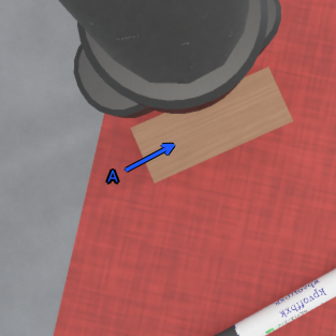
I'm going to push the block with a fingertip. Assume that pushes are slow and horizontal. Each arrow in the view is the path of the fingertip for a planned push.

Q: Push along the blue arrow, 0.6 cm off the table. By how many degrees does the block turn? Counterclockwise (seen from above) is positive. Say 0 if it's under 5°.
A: 0
